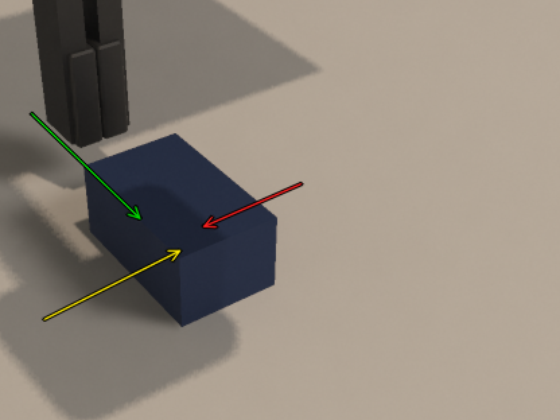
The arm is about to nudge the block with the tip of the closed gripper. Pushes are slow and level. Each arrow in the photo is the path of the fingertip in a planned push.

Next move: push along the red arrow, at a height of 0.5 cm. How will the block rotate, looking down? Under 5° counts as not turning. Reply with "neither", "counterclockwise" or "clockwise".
neither
